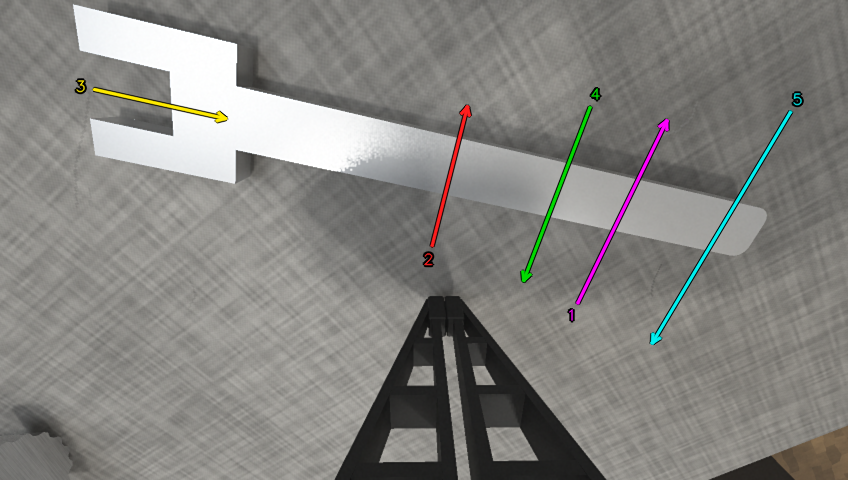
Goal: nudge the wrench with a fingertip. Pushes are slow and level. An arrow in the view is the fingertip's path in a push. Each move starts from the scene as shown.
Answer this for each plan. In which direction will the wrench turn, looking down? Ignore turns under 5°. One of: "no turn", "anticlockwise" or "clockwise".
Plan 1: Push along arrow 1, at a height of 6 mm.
anticlockwise
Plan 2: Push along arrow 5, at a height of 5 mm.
clockwise
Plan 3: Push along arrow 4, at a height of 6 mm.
clockwise
